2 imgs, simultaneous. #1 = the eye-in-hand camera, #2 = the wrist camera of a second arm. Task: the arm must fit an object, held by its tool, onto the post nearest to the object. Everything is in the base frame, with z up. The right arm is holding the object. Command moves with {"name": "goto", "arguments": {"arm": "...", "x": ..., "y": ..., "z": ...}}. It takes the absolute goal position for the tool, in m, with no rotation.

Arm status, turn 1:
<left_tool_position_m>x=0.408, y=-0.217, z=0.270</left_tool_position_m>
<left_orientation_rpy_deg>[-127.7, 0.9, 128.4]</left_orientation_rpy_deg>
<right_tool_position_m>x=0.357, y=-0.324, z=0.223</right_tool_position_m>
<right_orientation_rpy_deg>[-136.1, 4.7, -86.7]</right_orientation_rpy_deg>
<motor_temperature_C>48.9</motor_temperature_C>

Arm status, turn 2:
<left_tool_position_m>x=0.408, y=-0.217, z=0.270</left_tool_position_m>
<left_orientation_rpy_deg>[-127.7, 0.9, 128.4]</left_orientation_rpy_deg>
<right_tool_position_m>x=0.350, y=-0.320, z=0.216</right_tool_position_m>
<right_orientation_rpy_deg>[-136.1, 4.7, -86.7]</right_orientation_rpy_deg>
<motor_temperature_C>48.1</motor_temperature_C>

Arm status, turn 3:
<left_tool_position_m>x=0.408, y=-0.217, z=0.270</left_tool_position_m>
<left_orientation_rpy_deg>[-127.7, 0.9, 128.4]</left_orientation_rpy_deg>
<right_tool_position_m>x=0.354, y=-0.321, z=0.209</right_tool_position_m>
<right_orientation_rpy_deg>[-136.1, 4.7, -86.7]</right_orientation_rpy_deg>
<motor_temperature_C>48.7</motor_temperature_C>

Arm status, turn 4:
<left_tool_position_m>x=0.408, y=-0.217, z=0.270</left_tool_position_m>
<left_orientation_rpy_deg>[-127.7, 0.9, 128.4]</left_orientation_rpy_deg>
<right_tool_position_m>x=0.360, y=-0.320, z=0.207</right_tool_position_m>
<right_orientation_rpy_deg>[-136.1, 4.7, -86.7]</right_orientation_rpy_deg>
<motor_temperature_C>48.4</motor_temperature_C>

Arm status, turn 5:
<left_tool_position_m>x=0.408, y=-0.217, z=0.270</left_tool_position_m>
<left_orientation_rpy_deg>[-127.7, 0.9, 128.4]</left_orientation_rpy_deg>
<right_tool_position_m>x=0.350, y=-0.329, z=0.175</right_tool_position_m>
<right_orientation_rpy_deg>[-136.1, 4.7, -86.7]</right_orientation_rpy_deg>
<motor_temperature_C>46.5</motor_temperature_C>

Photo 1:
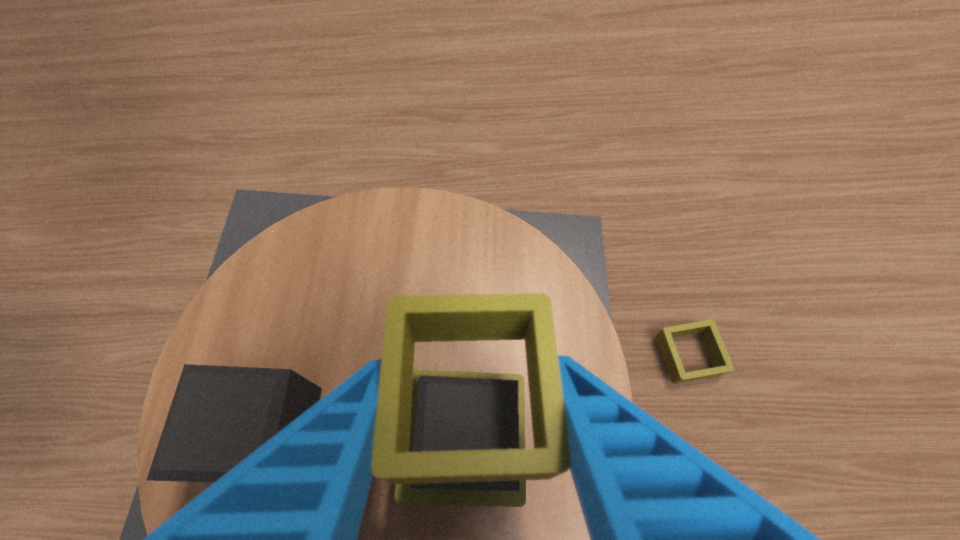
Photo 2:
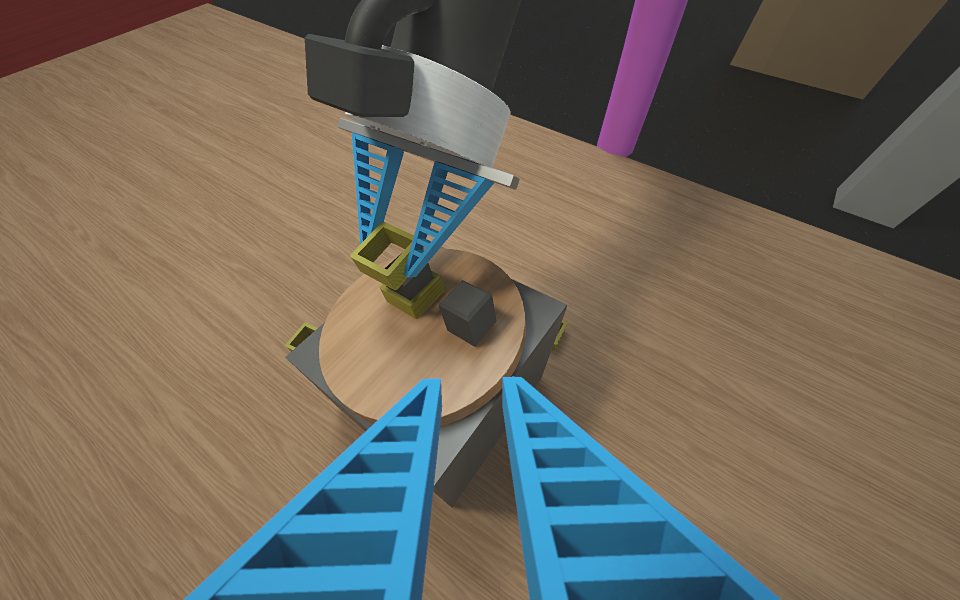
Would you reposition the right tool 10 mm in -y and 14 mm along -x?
{"name": "goto", "arguments": {"arm": "right", "x": 0.336, "y": -0.339, "z": 0.175}}
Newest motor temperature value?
46.5 C
